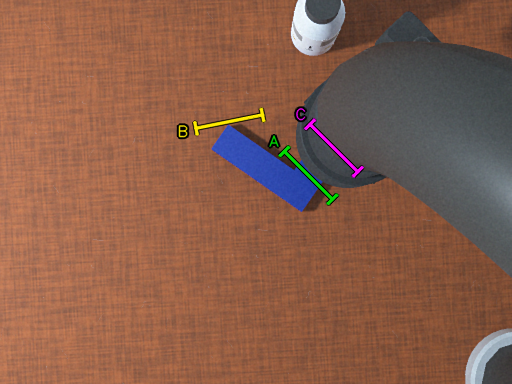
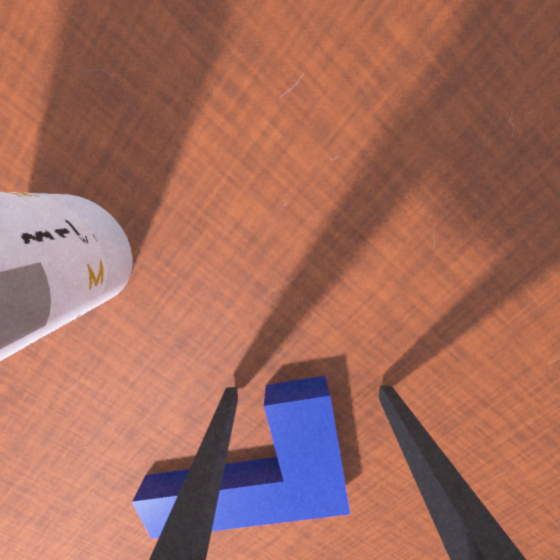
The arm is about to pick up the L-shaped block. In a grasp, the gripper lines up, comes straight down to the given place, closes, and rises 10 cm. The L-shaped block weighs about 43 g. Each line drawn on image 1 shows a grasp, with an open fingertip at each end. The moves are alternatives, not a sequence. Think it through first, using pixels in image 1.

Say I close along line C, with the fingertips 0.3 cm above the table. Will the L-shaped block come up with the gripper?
Open fingertips: (310, 124) and (357, 171)
Way in: clear.
The fingers overlap it by 0.9 cm from their tips.
Width at the pads: 2.7 cm
Once gripped, the pads press on it head-on.
Weight: about 43 g
Center of mass: (281, 165), 4.9 cm horizontally from the middle of where it's gripped
The pads can hold that.
Answer: Yes.

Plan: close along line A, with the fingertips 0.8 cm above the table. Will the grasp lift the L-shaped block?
Open fingertips: (284, 151) and (332, 199)
Way in: clear.
The fingers overlap it by 0.5 cm from their tips.
Width at the pads: 2.8 cm
Once gripped, the pads press on it about 10° from head-on.
Weight: about 43 g
Center of mass: (281, 165), 2.8 cm horizontally from the middle of where it's gripped
The pads can hold that.
Answer: Yes.
